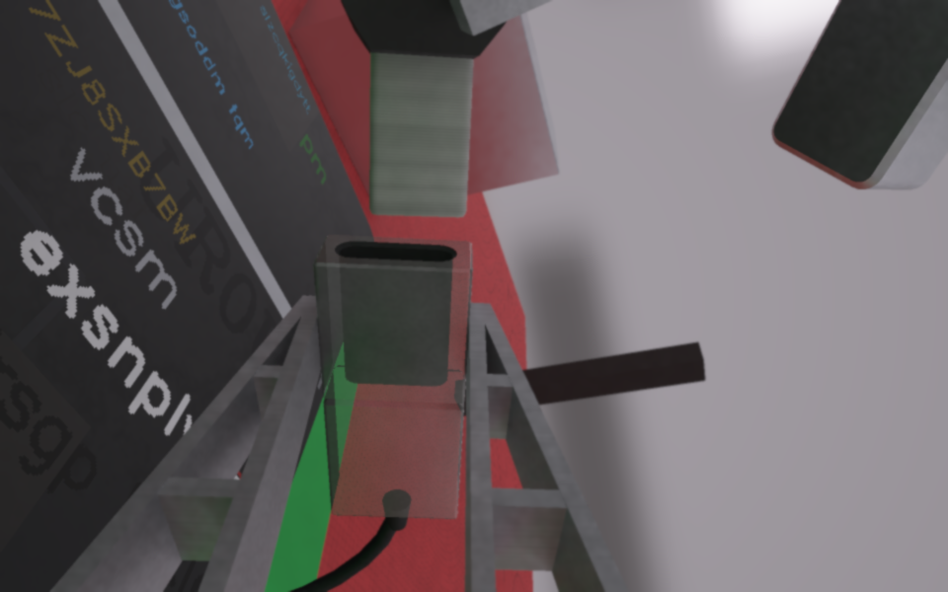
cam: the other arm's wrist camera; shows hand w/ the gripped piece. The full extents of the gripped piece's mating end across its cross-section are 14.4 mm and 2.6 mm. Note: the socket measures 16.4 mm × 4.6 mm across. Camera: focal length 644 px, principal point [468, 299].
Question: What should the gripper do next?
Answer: Tilt the gripped piece's tail end 13.2° toward the camera, pivoting on its tip. Turn it 6.2° clockwise, as seen from its tail end. Move the gripped piece 0.32 cm left and 0.54 cm toward the camera. Then slide it straight in.
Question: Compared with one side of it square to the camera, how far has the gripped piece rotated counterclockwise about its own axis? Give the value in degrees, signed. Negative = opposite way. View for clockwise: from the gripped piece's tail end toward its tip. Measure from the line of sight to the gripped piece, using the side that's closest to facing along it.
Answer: 3.2
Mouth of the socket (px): [396, 251]
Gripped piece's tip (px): [418, 214]
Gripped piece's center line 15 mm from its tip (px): [421, 110]
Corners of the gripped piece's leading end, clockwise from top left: [372, 212], [461, 214], [463, 217], [372, 214]
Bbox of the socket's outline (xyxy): [339, 242, 452, 259]
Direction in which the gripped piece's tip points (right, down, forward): [-0.05, 0.96, 0.28]
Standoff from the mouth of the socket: 0.35 cm
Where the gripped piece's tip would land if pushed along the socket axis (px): [417, 236]
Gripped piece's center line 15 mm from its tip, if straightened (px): [419, 113]
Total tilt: 13.2°
